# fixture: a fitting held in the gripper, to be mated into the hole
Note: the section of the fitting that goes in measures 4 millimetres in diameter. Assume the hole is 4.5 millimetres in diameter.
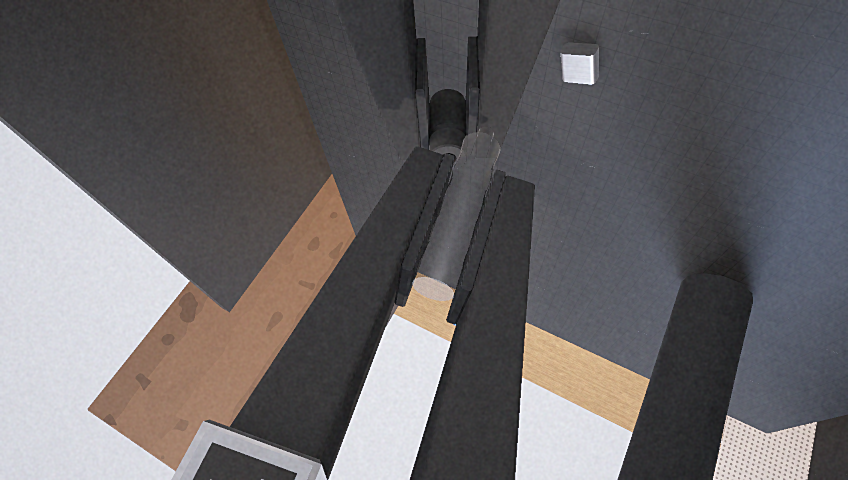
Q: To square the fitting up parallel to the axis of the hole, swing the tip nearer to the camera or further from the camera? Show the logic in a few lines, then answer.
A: If it were straight, the fitting would be seen about 46° from end-on
It's seen about 43° from end-on
Its back end leans 46 - 43 = 3° nearer to the camera, so its tip points further from the camera
Final answer: Nearer
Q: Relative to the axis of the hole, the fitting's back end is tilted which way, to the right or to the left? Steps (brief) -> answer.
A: Tip at (486, 132)
30 mm back along its center line: (455, 222)
If it were straight, that would be at (493, 230)
The difference has a component of 37.4 px to the left
At about 4.54 px/mm, that's 37.4 / 4.54 = 8.2 mm
Its back end leans asin(8.2 / 30) = 16° that way, so its tip points to the right
Final answer: Left
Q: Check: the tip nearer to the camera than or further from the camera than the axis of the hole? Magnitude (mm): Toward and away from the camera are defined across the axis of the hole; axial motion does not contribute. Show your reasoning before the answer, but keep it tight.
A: Tip at (486, 132), hole at (448, 158)
Gap along the axis ≈ 1.9 mm
Pushed straight in, it lands at (486, 126)
Its miss has a component of 29.9 px nearer to the camera
Scale that way ≈ 2.61 px/mm
Offset = 29.9 / 2.61 = 11.5 mm
Final answer: 11.5 mm nearer
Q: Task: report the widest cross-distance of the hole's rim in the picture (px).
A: 16
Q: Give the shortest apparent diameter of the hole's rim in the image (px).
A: 11
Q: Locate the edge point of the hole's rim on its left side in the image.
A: (440, 159)
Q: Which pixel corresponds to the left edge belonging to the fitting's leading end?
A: (478, 131)
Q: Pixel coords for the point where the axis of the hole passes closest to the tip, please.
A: (448, 164)
